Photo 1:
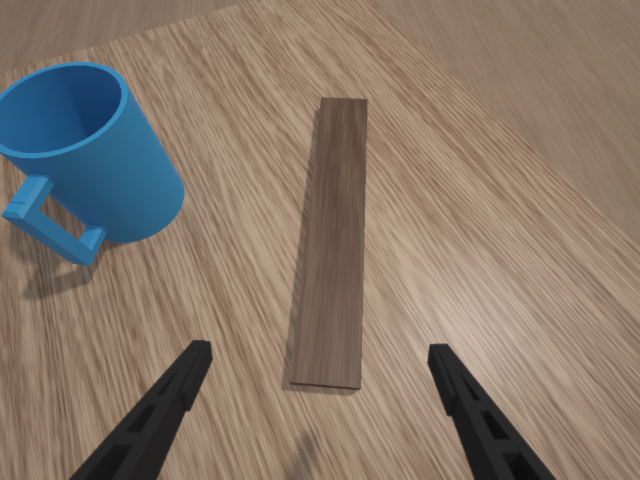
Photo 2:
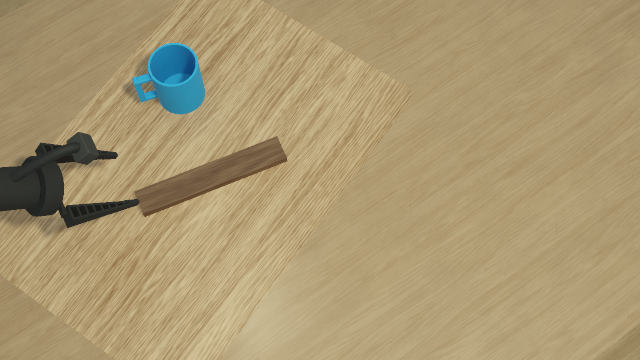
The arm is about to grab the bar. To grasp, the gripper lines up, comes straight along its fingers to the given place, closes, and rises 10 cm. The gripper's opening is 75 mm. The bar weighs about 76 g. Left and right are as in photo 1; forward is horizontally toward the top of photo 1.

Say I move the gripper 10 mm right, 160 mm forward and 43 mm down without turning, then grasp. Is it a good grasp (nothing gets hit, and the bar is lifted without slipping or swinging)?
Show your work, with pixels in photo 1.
Open fingertips: (280, 117) and (392, 117)
Their height above the table: 60 mm
Way in: clear.
Between the pads: nothing. They close 58 mm to the side of it.
Answer: No.

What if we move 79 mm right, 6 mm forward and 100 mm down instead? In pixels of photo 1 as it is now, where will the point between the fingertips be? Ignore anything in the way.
(453, 374)

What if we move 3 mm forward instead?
(319, 341)

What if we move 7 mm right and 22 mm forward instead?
(337, 291)

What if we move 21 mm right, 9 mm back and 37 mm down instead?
(370, 389)
